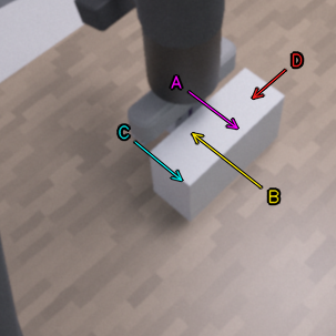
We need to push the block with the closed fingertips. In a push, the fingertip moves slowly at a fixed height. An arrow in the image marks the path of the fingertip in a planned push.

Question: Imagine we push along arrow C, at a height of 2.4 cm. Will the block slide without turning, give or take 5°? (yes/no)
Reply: no
